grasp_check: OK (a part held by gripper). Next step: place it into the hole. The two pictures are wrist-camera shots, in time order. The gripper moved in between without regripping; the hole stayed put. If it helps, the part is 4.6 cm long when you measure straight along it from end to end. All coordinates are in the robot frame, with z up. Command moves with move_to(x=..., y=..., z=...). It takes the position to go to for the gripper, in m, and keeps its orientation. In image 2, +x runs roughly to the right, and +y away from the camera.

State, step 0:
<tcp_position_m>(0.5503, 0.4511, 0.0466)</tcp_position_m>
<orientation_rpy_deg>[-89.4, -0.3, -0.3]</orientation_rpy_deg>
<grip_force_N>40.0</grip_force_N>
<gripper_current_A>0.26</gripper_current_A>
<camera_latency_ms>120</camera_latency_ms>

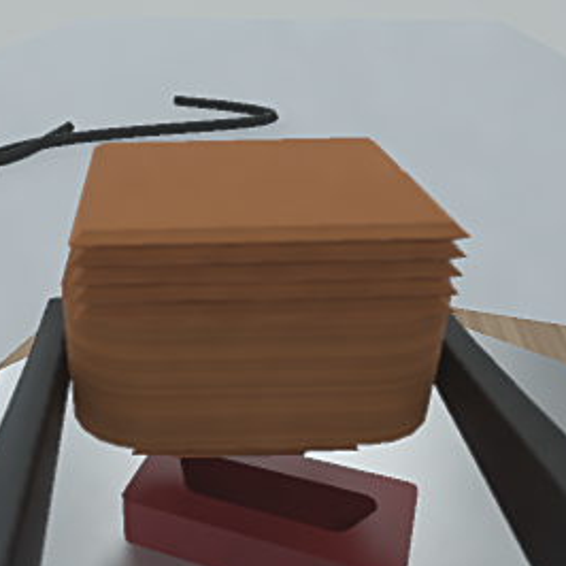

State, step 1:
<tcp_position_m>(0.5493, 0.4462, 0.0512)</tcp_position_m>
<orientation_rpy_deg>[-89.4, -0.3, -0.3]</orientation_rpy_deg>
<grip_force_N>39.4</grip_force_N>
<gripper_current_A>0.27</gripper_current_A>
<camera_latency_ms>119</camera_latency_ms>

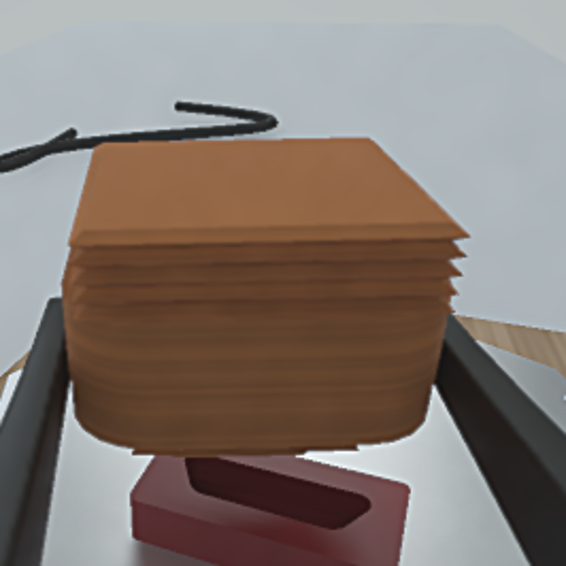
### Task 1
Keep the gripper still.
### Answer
move_to(x=0.5493, y=0.4462, z=0.0512)
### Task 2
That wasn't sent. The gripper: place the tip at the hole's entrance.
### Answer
move_to(x=0.5552, y=0.4452, z=0.0416)
